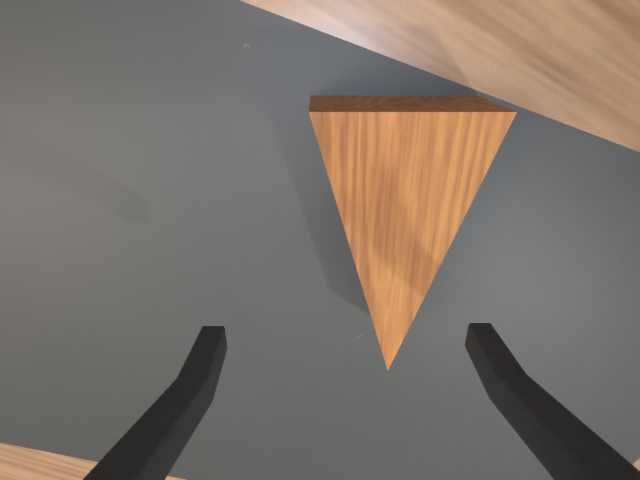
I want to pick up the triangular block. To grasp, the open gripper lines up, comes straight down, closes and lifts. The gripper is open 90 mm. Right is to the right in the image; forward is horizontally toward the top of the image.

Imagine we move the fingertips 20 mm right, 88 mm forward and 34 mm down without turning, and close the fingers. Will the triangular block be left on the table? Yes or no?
Yes

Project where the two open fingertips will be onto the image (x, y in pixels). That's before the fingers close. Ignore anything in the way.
(277, 77) and (533, 75)
